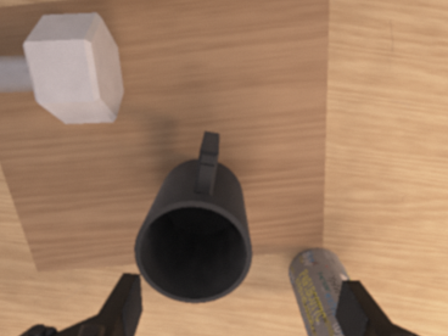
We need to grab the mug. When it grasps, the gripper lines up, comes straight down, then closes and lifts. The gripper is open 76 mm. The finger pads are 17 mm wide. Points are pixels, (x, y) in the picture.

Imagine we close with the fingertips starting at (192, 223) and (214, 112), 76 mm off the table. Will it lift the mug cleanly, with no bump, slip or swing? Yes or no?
Yes
